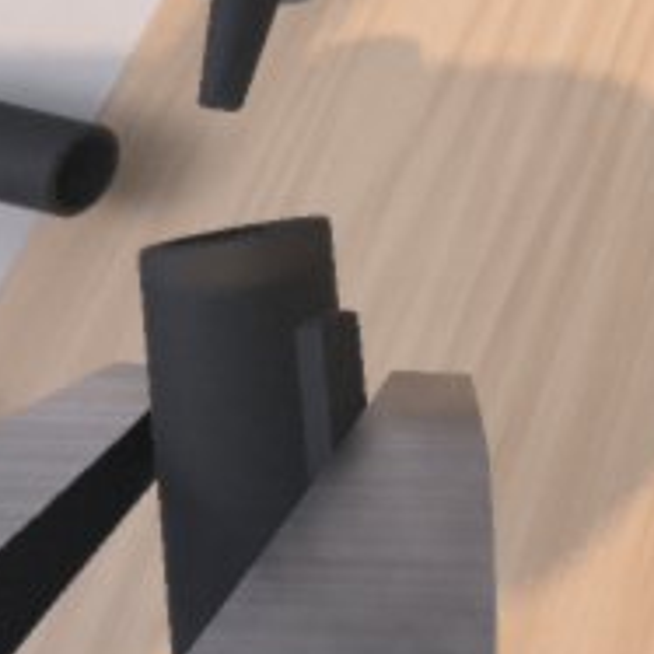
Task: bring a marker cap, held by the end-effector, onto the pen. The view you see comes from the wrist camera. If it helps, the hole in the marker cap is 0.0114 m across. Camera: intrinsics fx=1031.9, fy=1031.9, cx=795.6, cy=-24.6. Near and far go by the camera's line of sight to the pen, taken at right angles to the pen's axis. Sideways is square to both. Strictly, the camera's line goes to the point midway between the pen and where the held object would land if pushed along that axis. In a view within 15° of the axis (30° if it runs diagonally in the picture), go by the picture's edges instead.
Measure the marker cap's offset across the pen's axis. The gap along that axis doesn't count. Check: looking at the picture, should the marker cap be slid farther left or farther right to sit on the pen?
Farther left
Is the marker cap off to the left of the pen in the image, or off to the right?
It's off to the right.
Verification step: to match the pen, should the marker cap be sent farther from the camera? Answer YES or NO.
NO
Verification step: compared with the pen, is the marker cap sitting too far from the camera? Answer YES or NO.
YES
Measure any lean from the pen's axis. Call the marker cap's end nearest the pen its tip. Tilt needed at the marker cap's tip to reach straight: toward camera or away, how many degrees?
Away, 10°
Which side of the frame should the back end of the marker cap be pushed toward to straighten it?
Left
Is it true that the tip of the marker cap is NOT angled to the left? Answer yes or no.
no
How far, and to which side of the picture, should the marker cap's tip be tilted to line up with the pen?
17° to the right
